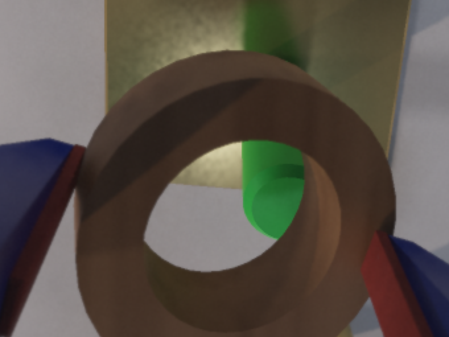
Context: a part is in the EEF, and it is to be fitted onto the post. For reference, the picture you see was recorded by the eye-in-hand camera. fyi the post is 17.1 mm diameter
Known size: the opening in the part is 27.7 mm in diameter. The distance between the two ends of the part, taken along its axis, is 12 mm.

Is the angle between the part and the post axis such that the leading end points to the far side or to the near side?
far side

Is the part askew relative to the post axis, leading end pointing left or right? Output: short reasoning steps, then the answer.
Leading end at (221, 189)
10 mm back along its center line: (241, 228)
If it were straight, that would be at (219, 237)
The difference has a component of 22.0 px right
At about 7.28 px/mm, that's 22.0 / 7.28 = 3.0 mm
Its back end leans asin(3.0 / 10) = 17° that way, so its leading end points left
So: left

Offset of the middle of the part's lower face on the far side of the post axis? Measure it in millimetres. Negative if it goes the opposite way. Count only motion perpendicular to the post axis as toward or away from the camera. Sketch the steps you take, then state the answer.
Leading end at (221, 189), post at (289, 209)
Gap along the axis ≈ 13.7 mm
Pushed straight on, it lands at (223, 137)
Its miss has a component of 73.1 px to the near side
Scale that way ≈ 4.77 px/mm
Offset = 73.1 / 4.77 = 15.3 mm
So: -15.3
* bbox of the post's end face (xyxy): [251, 177, 327, 240]
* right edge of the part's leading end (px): (353, 163)
